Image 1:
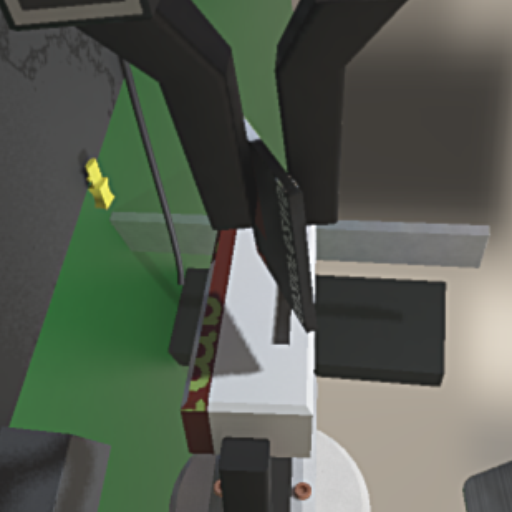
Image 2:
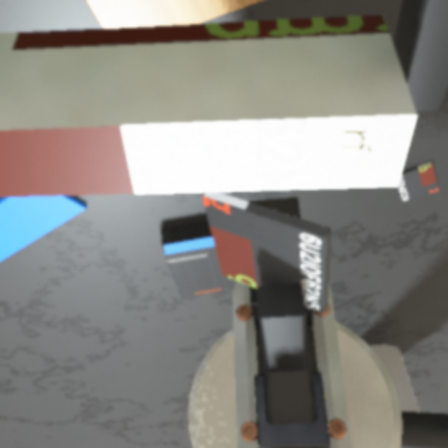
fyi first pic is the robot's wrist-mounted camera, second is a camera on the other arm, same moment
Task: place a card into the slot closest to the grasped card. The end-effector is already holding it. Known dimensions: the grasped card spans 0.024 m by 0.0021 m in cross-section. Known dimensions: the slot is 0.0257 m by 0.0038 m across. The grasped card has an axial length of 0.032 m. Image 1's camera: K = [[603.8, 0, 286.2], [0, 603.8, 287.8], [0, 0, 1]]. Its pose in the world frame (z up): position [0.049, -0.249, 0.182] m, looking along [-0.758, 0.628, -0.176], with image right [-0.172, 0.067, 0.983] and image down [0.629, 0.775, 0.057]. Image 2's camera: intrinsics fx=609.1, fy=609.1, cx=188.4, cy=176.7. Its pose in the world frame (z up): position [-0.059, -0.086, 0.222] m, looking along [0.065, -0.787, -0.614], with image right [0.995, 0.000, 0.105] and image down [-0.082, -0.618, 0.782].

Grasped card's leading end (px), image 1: (285, 288)
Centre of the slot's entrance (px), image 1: (283, 299)
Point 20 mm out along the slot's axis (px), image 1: (282, 226)
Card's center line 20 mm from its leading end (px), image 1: (272, 210)
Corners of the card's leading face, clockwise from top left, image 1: (256, 252), (266, 248), (317, 330), (306, 334)
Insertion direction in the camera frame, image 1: [0.00, 0.73, 0.69]
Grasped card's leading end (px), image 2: (264, 211)
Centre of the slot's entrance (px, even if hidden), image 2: (213, 165)
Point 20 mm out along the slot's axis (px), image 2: (217, 237)
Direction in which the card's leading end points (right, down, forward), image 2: [-0.16, -0.59, -0.79]
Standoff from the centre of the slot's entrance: 11.5 mm
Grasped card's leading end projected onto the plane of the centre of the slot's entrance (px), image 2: (265, 167)
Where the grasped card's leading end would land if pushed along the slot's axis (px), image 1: (285, 329)
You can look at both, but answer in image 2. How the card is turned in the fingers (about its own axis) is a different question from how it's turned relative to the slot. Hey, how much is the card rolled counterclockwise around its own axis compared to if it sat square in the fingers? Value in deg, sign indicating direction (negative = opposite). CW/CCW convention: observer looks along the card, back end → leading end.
26.4
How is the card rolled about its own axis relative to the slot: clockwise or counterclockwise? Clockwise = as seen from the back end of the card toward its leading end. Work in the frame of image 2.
Counterclockwise
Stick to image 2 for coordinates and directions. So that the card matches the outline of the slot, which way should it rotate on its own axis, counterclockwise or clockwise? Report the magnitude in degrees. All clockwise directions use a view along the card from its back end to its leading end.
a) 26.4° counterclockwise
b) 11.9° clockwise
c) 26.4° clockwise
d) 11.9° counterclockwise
c
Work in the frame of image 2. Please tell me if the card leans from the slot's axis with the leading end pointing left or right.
Left
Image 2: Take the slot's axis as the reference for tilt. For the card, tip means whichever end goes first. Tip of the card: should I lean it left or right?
Right.
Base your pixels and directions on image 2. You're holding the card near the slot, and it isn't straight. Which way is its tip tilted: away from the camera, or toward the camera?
toward
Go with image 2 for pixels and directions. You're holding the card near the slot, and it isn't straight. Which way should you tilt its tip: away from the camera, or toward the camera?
away
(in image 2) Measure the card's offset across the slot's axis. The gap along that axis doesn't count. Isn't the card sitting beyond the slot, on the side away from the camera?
No
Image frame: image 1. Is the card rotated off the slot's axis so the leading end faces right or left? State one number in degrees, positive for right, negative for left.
5.9
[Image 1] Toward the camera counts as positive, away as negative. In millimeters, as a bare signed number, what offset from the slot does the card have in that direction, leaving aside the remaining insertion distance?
8.6
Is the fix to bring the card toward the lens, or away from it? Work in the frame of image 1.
Away from the lens, 8.6 mm.
